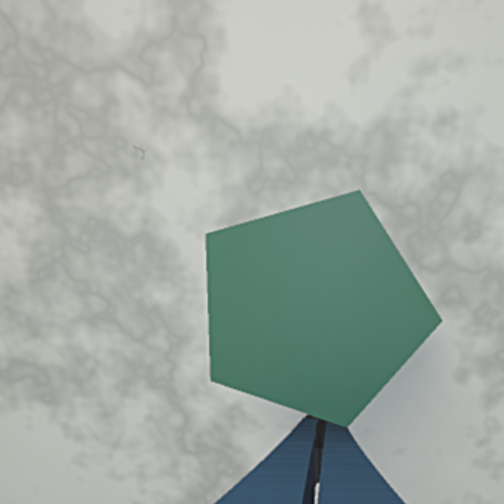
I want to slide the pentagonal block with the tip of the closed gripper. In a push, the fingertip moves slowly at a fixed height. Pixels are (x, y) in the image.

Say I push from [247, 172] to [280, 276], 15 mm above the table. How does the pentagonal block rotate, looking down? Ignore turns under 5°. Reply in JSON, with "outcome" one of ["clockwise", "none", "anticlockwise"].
{"outcome": "anticlockwise"}
